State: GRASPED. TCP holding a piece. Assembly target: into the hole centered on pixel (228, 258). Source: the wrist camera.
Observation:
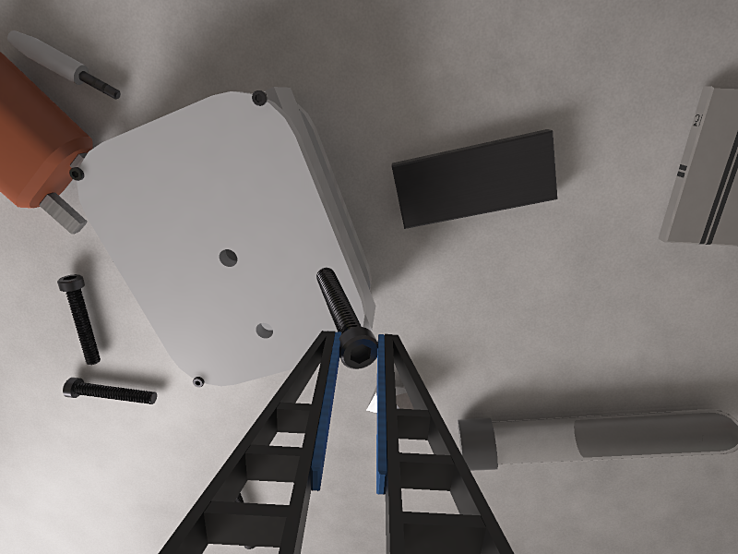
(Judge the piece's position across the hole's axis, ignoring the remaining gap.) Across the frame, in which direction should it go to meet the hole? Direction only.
left
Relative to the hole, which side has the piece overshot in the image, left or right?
Right
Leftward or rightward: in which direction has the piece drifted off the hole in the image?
Rightward
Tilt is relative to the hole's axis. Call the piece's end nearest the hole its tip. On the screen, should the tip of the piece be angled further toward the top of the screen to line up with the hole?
No
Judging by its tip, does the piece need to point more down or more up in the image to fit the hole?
down
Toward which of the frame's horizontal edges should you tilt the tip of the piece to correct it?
Toward the bottom edge
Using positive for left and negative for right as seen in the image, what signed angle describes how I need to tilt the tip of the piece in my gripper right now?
-21°
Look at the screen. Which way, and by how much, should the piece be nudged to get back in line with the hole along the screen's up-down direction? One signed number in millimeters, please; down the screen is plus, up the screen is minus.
-1.1 mm
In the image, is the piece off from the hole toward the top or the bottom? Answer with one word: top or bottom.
bottom
